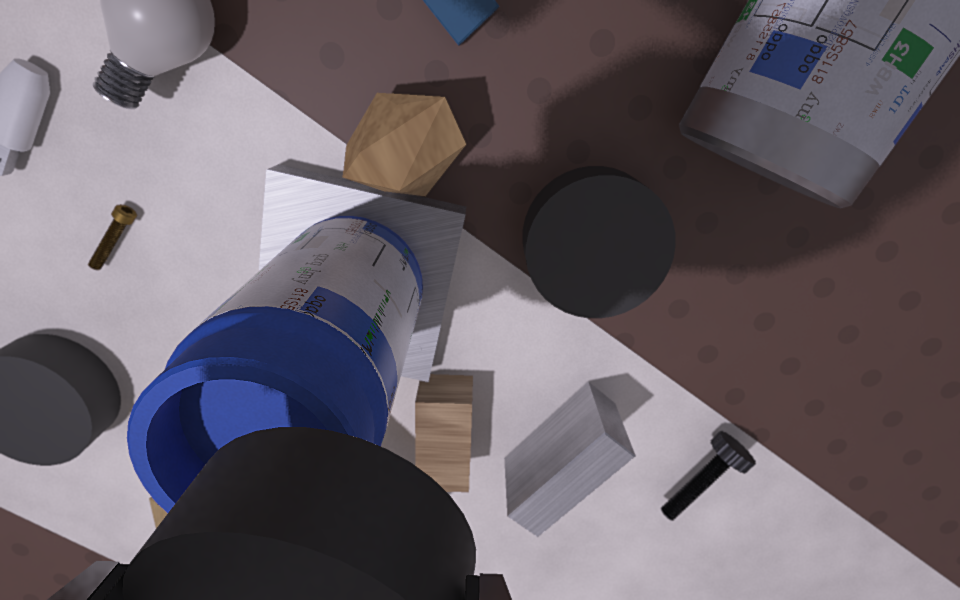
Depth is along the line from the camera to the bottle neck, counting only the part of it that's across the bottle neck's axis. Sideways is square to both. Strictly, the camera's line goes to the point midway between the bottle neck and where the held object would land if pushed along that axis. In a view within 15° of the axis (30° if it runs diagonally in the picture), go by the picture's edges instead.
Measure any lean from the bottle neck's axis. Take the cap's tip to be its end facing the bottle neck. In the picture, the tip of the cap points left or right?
right
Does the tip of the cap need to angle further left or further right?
Further left
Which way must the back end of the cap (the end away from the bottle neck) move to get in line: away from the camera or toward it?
Toward it
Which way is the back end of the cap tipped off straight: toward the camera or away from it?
The back end is tipped away from the camera.
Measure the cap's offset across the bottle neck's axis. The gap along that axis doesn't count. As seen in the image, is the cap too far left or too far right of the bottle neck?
Too far right
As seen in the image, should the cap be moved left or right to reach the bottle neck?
Left
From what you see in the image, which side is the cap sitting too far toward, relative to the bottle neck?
The right
